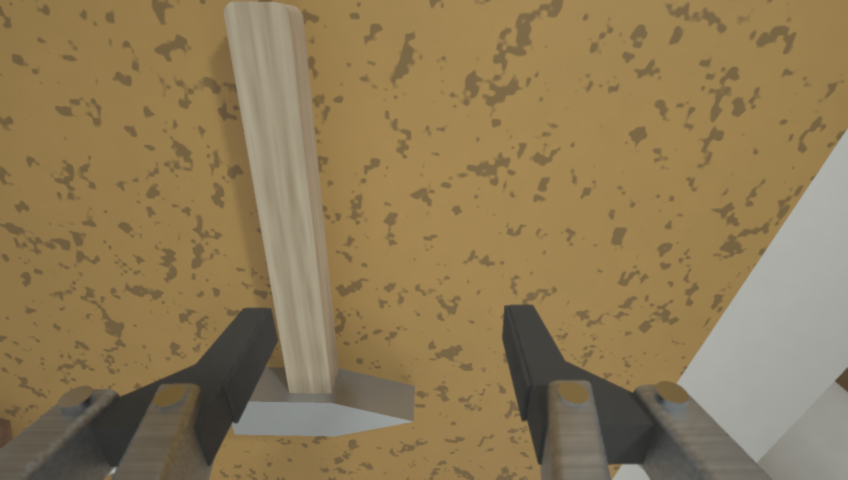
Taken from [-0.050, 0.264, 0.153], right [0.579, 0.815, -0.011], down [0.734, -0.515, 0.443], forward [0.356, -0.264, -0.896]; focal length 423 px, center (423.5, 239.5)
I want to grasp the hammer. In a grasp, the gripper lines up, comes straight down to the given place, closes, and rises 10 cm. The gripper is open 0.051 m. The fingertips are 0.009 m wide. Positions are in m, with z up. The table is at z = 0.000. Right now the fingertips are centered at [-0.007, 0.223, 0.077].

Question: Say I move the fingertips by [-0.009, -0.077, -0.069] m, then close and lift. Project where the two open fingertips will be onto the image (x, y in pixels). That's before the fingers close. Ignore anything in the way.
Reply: [179, 290] and [302, 289]

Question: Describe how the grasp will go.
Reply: A finger hits the hammer on the way in.
